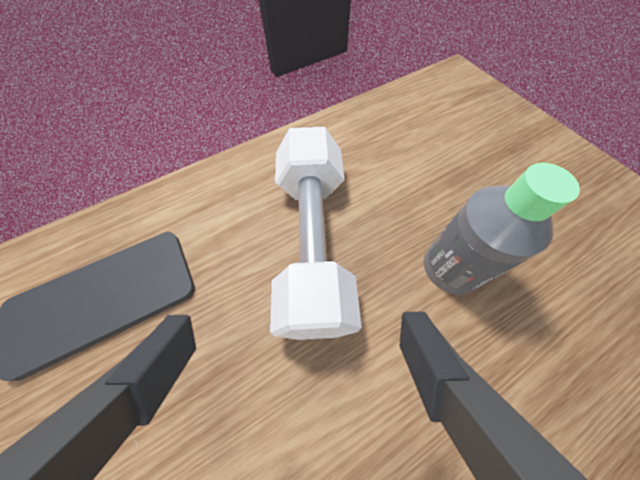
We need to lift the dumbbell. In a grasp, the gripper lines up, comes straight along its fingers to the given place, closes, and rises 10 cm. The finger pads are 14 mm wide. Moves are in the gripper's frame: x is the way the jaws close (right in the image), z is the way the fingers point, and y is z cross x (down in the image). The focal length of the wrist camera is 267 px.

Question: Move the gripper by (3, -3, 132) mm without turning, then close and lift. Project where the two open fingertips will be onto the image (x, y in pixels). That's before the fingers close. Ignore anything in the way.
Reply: (265, 231) and (360, 230)

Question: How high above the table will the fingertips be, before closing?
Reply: 50 mm

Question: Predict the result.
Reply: The fingers miss it, and close on air.

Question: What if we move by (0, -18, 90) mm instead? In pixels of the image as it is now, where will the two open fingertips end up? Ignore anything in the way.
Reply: (248, 227) and (365, 225)

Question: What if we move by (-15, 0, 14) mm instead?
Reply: (175, 312) and (357, 310)
